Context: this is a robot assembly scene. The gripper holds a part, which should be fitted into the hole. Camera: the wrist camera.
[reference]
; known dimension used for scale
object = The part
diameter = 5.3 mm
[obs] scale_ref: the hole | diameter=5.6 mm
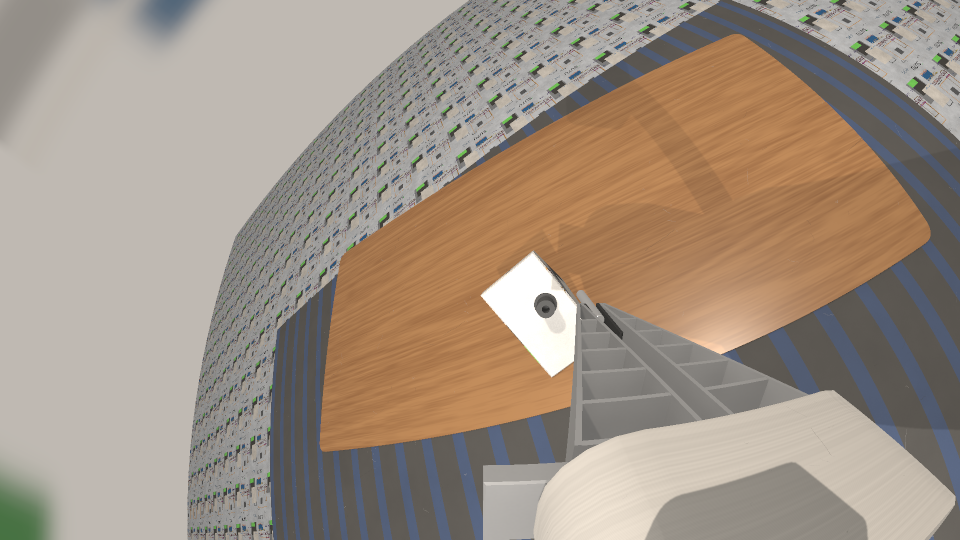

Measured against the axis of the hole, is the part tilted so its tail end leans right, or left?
right
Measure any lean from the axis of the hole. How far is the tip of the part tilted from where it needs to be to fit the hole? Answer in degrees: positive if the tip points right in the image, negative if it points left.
-7°
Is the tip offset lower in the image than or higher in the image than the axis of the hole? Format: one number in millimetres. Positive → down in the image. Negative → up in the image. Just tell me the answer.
-19.0
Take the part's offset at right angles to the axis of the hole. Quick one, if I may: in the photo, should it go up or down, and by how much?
Down, 19.0 mm
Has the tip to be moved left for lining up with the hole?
yes
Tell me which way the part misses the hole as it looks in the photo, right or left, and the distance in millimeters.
Right, 19.9 millimeters
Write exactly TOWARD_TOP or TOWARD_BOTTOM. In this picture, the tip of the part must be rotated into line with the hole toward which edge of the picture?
TOWARD_BOTTOM
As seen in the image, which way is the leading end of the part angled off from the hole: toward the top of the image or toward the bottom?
top
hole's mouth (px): [545, 309]
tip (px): [580, 294]
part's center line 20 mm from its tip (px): [588, 304]
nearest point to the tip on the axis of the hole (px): [546, 323]
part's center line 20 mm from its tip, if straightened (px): [584, 302]
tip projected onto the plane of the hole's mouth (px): [575, 283]
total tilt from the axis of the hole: 7°
